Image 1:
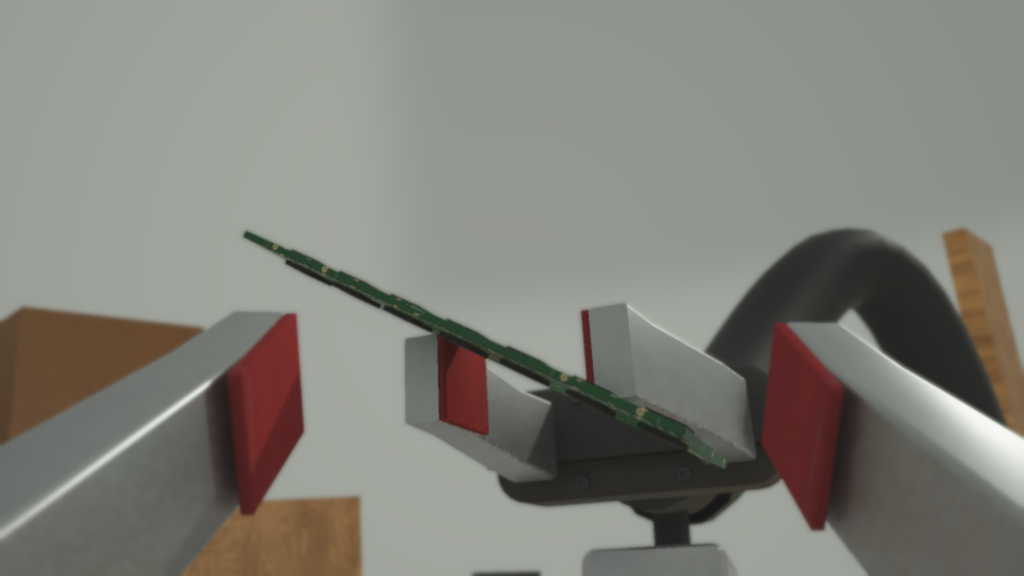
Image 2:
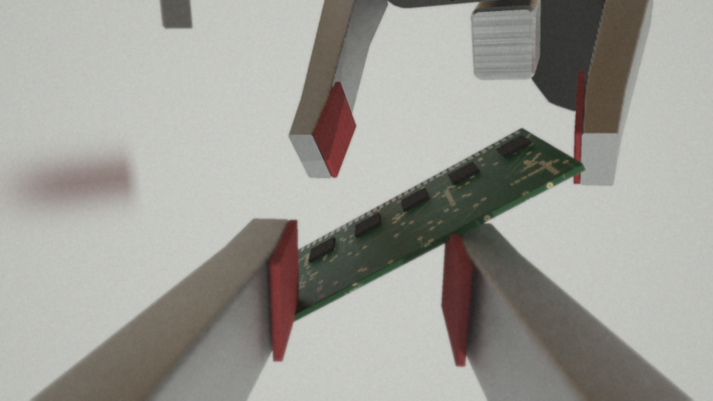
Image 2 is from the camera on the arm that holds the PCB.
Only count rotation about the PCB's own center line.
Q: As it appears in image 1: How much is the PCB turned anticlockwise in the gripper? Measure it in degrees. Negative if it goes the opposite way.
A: -31
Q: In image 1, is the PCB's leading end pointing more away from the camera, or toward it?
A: Toward
